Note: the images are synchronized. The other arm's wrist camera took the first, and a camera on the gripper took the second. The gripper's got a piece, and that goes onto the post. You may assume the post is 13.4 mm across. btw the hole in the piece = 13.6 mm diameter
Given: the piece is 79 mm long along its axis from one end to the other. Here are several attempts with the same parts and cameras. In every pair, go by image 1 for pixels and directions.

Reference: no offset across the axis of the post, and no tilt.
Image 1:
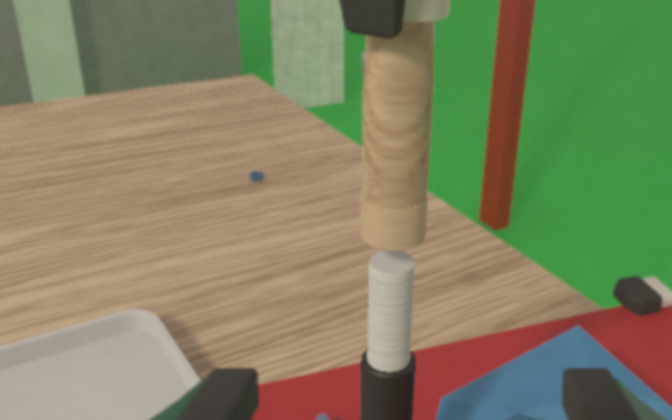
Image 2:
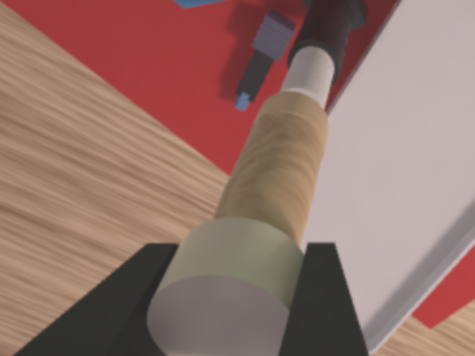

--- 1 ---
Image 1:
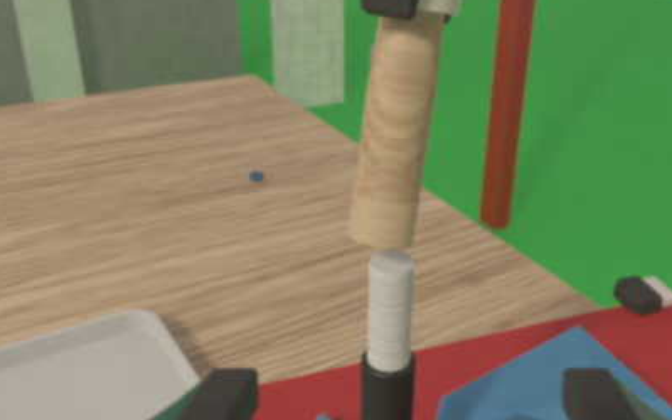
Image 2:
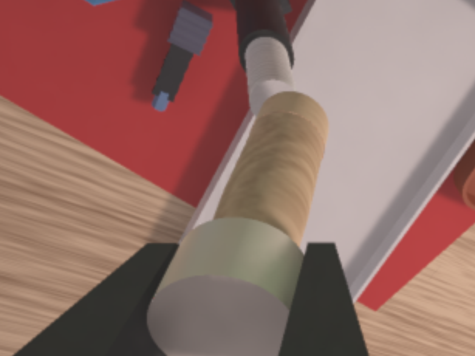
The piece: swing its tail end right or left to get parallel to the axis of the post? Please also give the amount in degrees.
left, 6°

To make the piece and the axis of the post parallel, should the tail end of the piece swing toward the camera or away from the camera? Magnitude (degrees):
toward, 12°
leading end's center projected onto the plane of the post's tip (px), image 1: [379, 266]

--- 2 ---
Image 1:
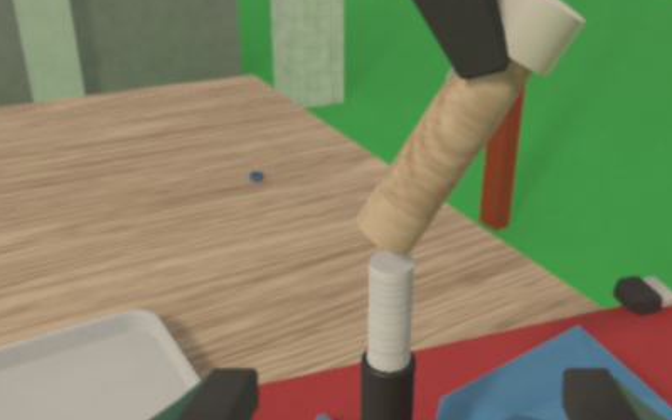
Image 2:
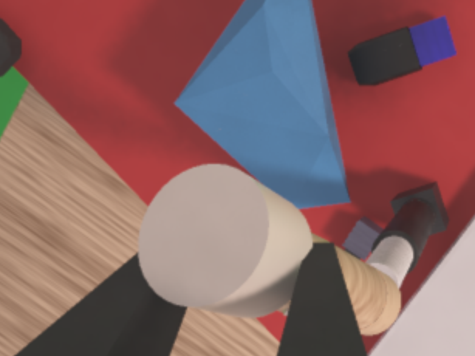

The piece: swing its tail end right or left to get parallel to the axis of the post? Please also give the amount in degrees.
left, 29°
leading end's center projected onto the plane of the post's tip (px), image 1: [383, 259]

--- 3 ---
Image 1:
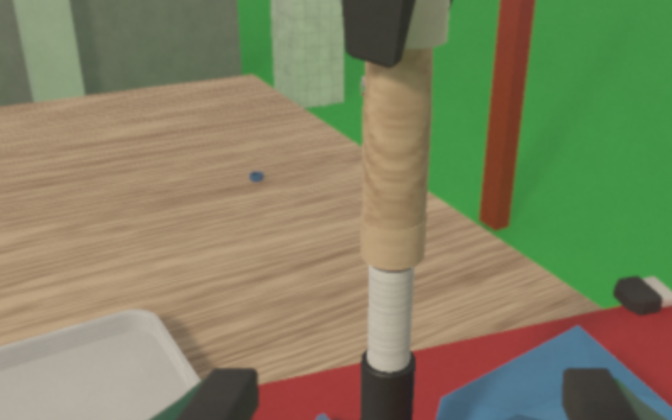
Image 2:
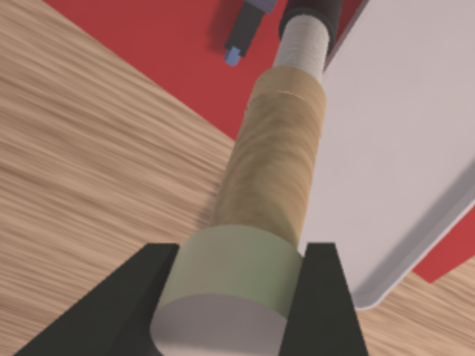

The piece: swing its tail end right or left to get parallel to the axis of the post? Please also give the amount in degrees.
0°

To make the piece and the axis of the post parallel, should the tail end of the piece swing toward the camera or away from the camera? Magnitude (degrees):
0°
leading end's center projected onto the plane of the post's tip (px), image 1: [392, 261]

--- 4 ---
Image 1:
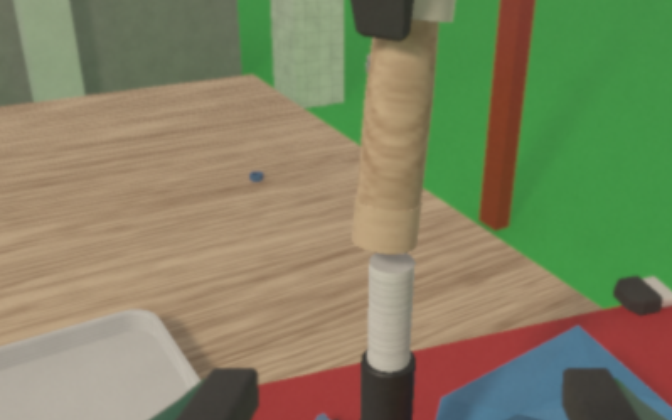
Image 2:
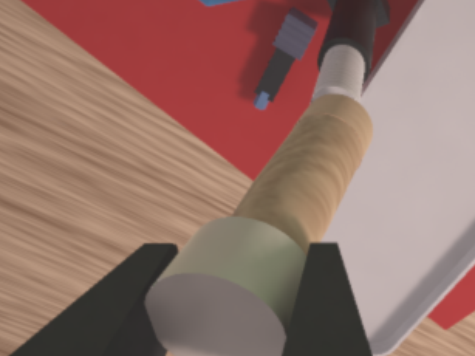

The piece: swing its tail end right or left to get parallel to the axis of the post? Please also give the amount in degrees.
left, 4°

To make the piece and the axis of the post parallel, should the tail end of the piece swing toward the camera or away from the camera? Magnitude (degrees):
toward, 9°
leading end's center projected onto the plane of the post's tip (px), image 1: [383, 263]
